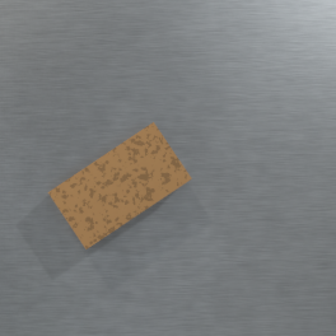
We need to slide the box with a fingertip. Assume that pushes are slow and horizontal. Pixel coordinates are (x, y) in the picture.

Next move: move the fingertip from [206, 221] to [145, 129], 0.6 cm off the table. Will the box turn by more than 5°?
Yes
